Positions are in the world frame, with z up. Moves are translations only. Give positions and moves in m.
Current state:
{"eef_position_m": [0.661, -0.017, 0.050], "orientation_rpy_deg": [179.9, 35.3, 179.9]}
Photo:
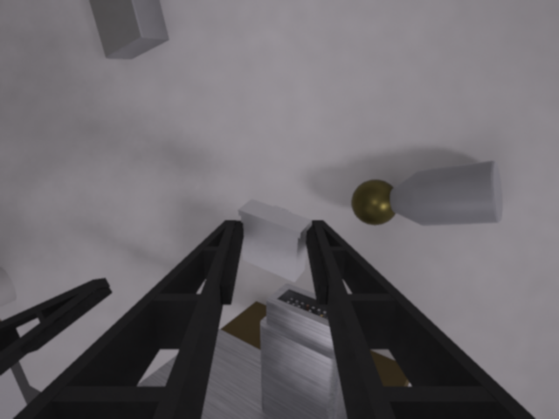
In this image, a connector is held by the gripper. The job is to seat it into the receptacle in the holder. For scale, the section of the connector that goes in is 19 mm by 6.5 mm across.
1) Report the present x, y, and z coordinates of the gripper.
[0.661, -0.017, 0.050]
